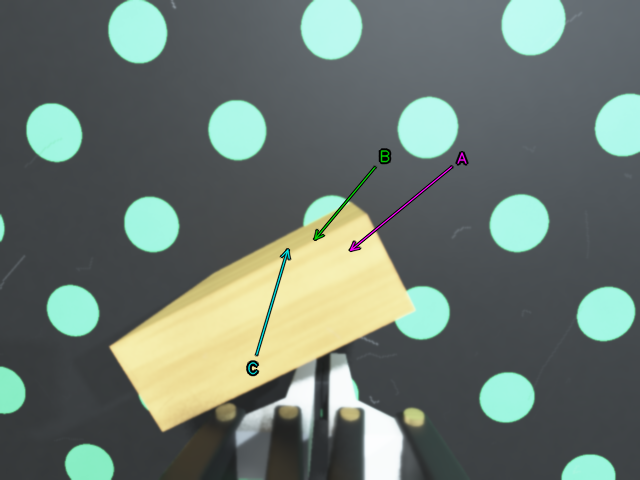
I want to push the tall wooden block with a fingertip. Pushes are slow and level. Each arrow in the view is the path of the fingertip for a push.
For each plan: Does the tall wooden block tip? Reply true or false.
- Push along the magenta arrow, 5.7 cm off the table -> false
